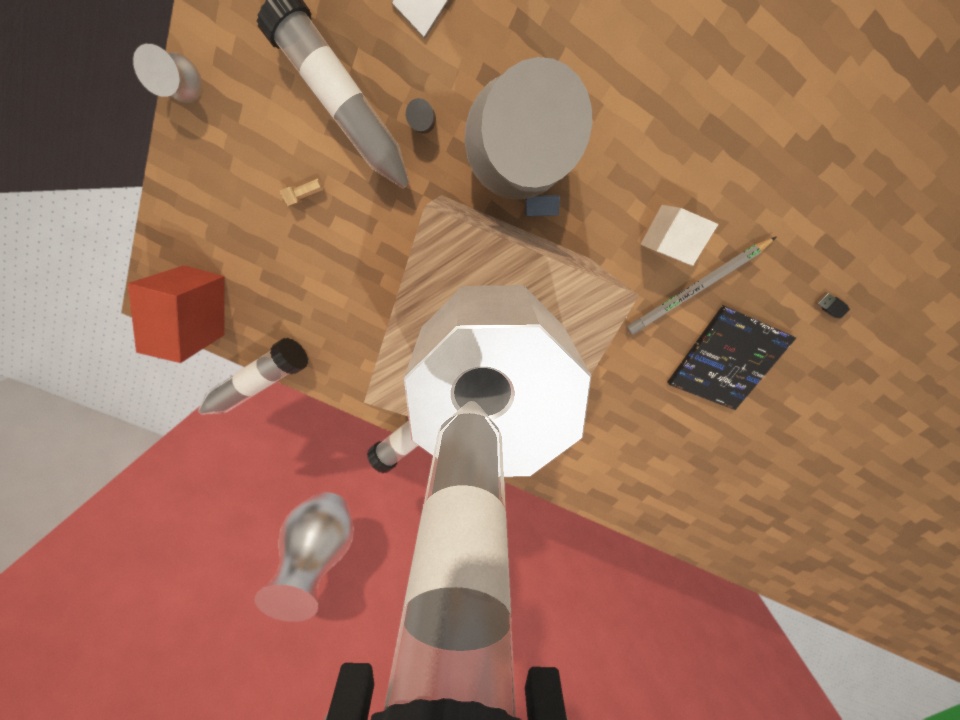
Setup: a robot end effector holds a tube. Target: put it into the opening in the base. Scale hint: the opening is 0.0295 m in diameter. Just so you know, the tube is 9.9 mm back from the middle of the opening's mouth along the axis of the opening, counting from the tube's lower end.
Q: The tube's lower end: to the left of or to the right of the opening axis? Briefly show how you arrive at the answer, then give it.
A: Tip at (471, 407), opening at (482, 394)
Gap along the axis ≈ 9.9 mm
Pushed straight in, it lands at (472, 396)
Its miss has a component of 10.6 px to the left
Scale that way ≈ 1.95 px/mm
Offset = 10.6 / 1.95 = 5.4 mm
So: Left
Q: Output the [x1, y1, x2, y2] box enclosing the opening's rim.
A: [453, 369, 511, 418]
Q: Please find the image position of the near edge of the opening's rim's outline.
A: (482, 369)
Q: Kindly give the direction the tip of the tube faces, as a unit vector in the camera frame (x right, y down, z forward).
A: [0.02, -0.45, 0.89]
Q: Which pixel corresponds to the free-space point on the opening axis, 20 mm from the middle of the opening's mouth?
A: (483, 417)
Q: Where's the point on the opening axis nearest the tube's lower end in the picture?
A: (482, 405)
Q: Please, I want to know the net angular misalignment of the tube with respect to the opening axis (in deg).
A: 2°
